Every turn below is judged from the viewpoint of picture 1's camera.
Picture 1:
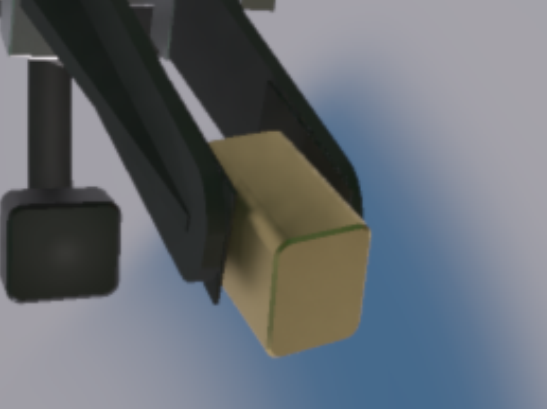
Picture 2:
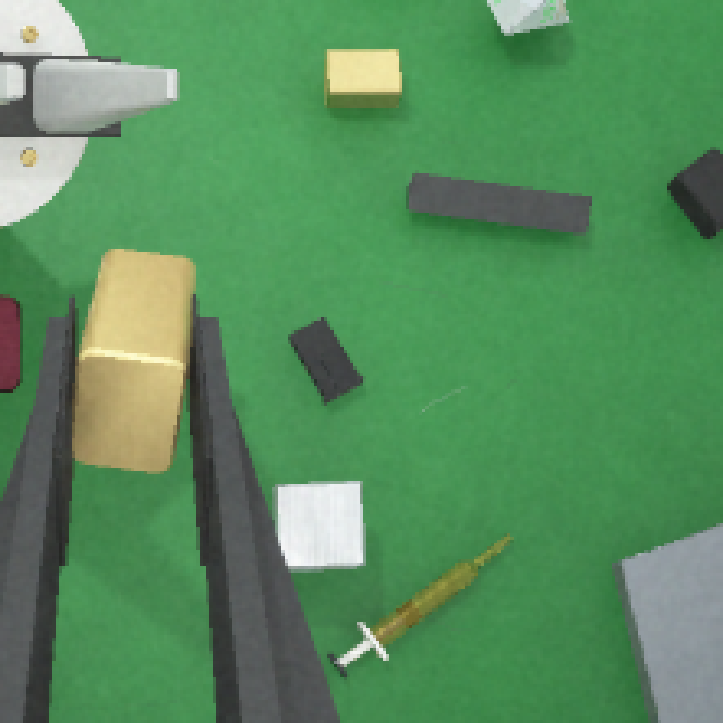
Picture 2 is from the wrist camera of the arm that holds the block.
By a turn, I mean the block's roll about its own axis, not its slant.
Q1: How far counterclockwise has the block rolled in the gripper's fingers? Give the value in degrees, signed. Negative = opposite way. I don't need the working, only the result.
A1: 6
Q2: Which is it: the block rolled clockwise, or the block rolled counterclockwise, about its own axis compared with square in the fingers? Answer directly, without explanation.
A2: counterclockwise
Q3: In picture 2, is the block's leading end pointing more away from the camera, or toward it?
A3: away
